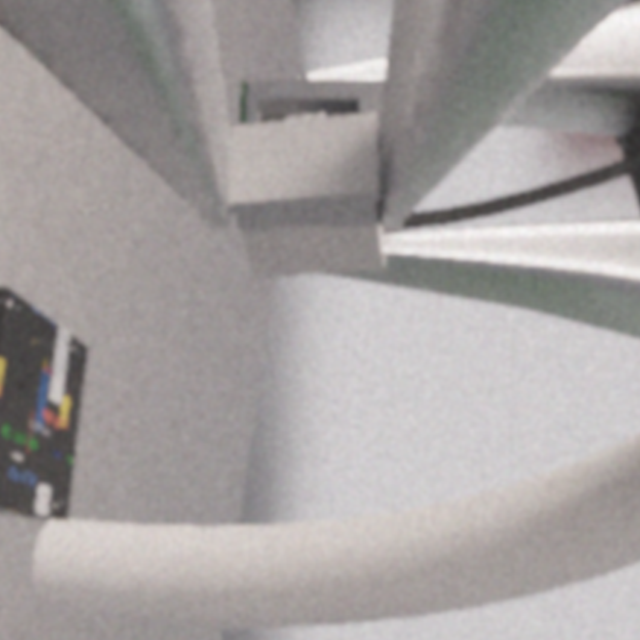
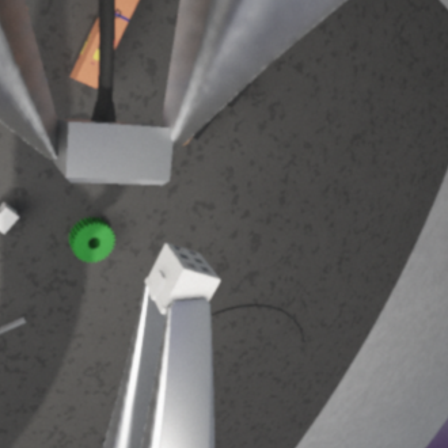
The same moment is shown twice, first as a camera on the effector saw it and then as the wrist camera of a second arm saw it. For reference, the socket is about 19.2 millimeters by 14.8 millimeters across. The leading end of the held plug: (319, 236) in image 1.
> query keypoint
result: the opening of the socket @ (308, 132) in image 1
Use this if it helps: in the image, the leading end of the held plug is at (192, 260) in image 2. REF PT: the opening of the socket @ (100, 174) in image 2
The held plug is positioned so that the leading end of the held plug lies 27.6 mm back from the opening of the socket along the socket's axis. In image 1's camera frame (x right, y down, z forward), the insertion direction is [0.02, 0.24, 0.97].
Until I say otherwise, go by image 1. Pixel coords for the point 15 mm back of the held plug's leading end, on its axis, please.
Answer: (304, 166)

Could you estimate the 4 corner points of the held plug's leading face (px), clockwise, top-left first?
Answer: (260, 205), (382, 195), (384, 270), (254, 279)

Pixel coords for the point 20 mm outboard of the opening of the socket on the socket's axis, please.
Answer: (308, 75)

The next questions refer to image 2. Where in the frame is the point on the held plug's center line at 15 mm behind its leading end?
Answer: (173, 296)

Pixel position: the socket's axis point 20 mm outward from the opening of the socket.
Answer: (96, 237)

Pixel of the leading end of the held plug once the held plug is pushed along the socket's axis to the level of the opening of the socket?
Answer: (202, 178)

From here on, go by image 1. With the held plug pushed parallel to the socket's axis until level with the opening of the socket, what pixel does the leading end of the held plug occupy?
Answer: (318, 298)

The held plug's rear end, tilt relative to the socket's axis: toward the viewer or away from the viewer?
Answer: Away

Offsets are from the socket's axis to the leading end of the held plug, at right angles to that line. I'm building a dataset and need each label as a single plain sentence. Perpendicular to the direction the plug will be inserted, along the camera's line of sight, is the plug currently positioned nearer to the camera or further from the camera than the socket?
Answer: It is positioned nearer to the camera.

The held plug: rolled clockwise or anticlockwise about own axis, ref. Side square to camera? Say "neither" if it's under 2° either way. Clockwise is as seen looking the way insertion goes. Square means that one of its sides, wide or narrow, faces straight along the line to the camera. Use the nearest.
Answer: Clockwise

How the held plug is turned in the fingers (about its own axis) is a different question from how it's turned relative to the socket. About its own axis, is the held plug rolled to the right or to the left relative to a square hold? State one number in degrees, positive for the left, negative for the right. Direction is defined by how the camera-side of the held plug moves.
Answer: 2

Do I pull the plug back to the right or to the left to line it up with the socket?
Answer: left

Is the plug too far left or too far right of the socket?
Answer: right

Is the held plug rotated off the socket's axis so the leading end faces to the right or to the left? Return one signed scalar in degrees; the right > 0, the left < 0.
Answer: 9

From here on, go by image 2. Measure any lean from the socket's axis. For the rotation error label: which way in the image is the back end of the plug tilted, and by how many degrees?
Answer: Left, 19°

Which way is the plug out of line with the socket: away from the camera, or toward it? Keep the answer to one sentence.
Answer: It is out of line away from the camera.

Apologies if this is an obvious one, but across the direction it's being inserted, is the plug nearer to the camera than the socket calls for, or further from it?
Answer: further
